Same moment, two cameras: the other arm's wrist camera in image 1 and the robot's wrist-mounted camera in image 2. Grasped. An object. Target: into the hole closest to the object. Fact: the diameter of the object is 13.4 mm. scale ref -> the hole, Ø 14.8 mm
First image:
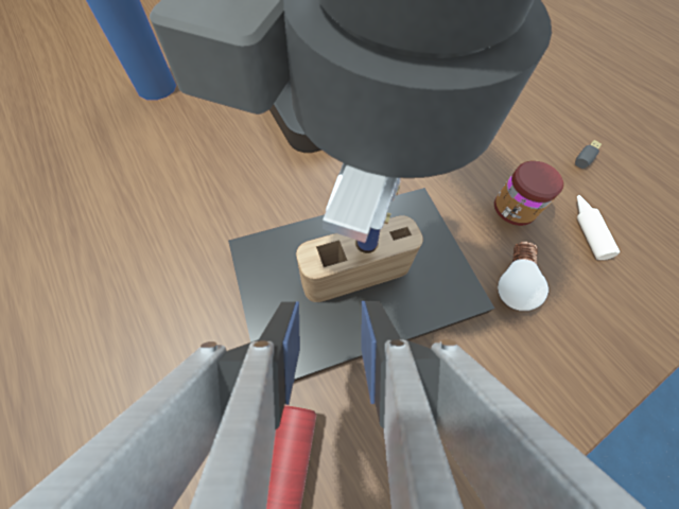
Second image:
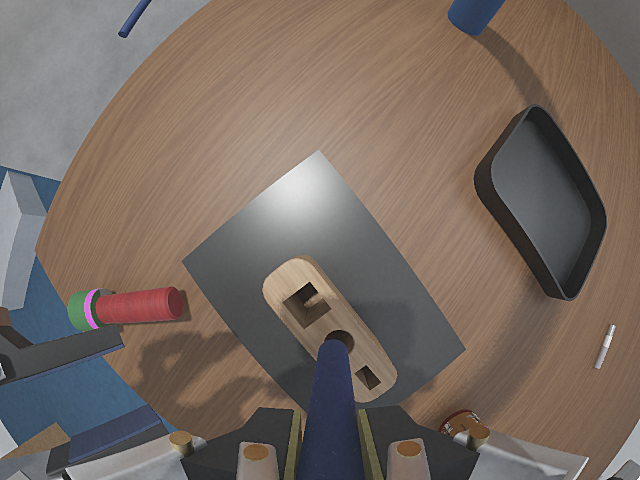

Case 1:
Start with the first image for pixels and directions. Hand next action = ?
Tilt the object's rear end 2° right and 3° away from the camera, pivoting on its tip. Move the object 3.2 mm away from the camera. Then push it straight in.
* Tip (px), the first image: [367, 241]
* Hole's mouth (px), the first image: [366, 243]
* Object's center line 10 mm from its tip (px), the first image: [368, 233]
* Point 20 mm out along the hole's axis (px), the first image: [369, 227]
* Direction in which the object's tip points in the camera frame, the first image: [0.02, 0.43, 0.90]
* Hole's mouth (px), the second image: [338, 344]
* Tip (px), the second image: [333, 353]
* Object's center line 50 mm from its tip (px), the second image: [332, 415]
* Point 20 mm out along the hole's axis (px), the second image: [342, 362]
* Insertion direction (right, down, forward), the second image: [0.00, 0.02, 1.00]
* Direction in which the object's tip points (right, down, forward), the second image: [0.05, 0.06, 1.00]
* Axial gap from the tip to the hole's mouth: 8.4 mm
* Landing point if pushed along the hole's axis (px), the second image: [332, 346]
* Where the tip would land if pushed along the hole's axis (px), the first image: [366, 247]
